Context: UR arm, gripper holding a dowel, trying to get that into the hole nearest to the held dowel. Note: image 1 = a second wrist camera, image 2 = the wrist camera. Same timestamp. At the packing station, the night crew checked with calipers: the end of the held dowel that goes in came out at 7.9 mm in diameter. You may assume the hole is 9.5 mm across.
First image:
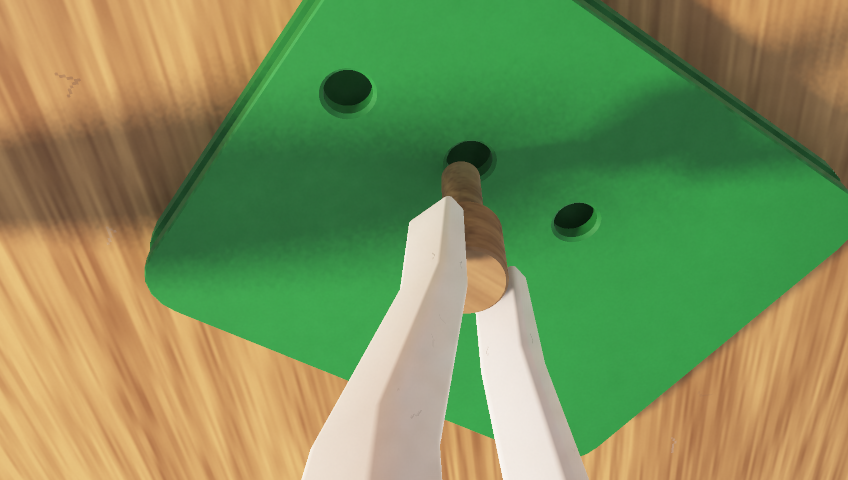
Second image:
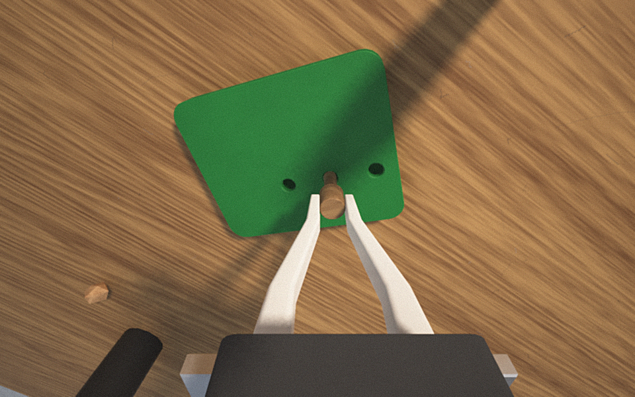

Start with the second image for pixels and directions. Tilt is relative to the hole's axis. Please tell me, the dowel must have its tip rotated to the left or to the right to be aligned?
To the right.

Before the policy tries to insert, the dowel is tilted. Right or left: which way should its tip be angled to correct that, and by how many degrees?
Right, 9 degrees

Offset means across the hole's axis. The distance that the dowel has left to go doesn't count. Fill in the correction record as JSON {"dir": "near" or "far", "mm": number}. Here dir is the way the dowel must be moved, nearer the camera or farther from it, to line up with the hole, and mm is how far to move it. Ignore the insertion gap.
{"dir": "far", "mm": 3}

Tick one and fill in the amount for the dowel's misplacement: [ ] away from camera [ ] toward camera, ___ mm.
Toward camera, 3 mm

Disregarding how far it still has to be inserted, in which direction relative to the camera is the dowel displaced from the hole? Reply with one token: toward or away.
toward
